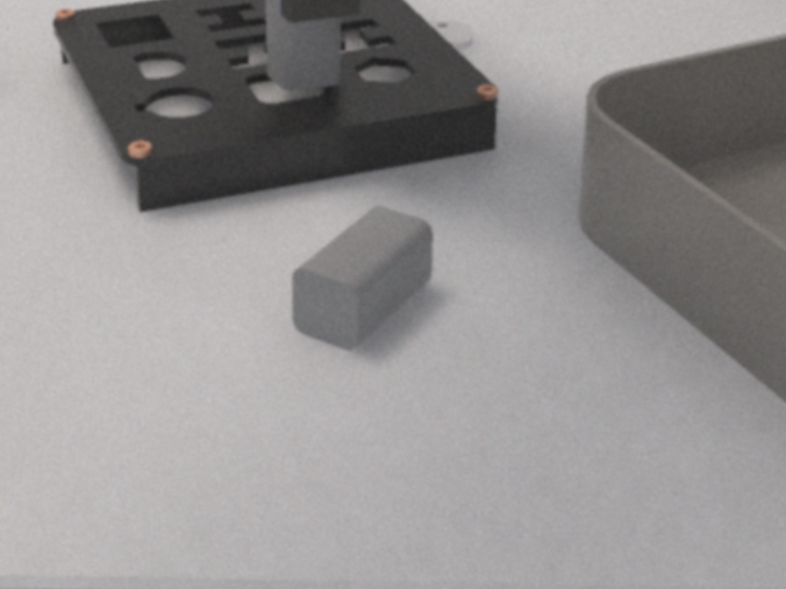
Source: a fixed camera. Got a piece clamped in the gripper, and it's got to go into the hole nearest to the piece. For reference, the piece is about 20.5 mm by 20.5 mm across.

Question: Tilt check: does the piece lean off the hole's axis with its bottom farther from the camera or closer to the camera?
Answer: closer
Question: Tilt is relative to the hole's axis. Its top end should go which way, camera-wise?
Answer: Toward the camera.
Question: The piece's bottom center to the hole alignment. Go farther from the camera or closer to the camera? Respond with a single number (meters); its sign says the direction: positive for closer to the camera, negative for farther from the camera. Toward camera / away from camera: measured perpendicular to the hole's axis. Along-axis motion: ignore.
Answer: 0.003
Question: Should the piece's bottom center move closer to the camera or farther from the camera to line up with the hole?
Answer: closer
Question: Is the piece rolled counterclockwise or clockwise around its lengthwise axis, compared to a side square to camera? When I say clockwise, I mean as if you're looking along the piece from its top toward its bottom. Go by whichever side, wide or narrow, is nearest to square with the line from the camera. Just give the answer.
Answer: counterclockwise
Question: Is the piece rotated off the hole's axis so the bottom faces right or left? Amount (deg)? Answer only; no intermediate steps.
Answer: right, 1°
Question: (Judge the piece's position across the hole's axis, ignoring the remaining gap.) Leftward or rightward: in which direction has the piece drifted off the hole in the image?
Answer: Rightward
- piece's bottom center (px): (304, 77)
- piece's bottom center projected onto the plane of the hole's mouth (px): (304, 80)
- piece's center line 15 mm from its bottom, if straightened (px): (303, 35)
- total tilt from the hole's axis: 5°
